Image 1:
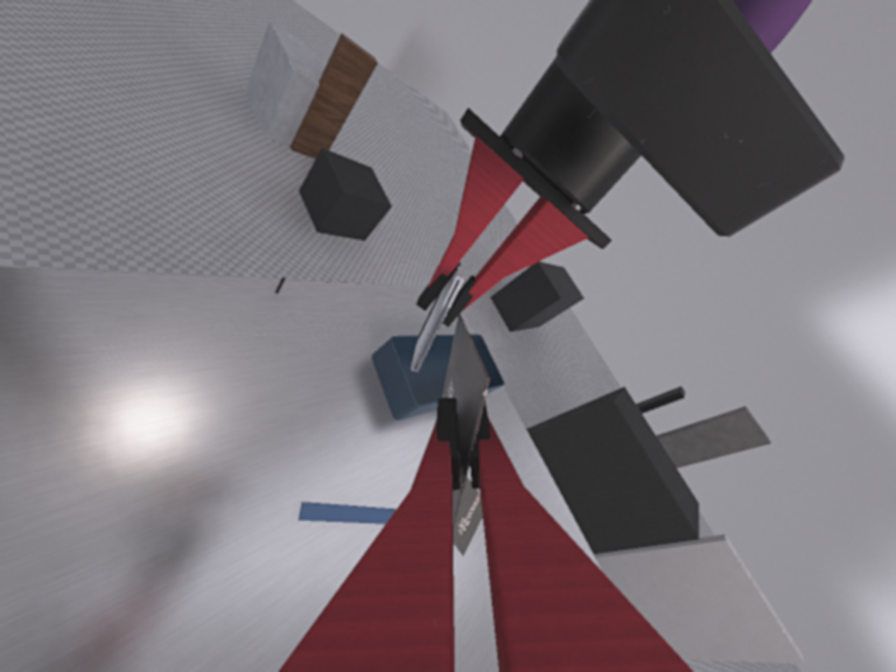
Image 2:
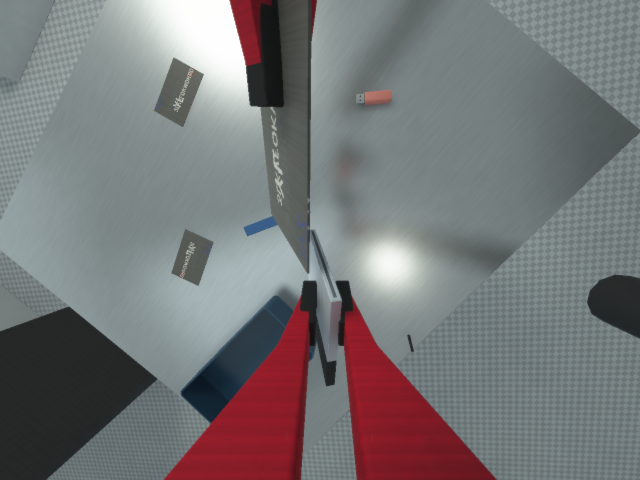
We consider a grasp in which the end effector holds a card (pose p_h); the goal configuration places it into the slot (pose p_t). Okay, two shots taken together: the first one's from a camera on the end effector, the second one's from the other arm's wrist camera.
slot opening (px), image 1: (435, 326)
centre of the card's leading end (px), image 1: (449, 362)
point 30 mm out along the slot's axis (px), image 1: (433, 349)
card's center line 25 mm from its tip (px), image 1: (452, 380)
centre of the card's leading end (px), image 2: (287, 239)
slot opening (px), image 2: (321, 256)
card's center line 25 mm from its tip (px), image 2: (284, 192)
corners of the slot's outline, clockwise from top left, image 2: (311, 231), (313, 231), (336, 295), (333, 295)
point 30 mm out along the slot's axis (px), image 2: (322, 194)
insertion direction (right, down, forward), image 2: [-0.03, 0.87, 0.49]
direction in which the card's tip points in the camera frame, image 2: [-0.04, 0.81, 0.58]
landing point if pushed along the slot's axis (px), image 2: (287, 244)
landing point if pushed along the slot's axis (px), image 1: (449, 359)
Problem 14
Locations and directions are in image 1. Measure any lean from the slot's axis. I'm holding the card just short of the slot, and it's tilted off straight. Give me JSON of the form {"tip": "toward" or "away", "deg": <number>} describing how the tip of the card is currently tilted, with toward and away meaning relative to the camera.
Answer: {"tip": "away", "deg": 6}
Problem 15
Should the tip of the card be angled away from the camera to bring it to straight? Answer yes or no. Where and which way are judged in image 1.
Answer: no
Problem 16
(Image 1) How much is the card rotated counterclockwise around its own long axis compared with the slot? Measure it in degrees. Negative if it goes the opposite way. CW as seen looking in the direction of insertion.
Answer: 15
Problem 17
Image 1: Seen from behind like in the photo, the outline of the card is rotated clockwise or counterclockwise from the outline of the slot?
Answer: counterclockwise
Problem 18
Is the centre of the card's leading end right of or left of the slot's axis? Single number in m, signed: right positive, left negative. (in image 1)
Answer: 0.0080
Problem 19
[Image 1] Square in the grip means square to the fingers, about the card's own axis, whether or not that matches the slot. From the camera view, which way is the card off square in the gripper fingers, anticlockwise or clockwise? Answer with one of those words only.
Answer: clockwise
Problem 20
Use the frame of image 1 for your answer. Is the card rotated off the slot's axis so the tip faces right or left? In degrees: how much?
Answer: 3° left
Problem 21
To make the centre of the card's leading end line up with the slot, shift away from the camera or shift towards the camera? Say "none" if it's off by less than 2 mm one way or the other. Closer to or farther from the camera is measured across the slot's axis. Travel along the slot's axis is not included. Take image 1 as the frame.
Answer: towards
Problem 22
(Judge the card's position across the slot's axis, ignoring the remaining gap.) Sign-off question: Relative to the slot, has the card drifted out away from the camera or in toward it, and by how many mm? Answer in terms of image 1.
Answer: Out away from the camera, 18.6 mm
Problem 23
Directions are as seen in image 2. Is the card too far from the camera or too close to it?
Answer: Too far from the camera, by 12.2 mm.
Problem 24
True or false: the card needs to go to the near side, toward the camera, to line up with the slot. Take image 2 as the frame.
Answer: True
